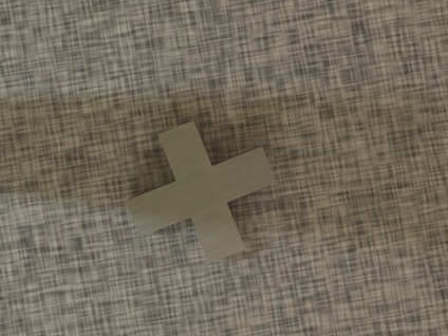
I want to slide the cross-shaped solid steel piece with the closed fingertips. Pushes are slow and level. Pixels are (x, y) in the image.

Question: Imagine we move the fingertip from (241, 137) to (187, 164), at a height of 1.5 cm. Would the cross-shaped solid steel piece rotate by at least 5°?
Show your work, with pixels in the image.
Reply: In the image, it goes mostly left.
The center of mass is at (201, 190).
The push's line passes above the center of mass.
Pushing left, above the center of mass, turns it counterclockwise.
Answer: Yes.
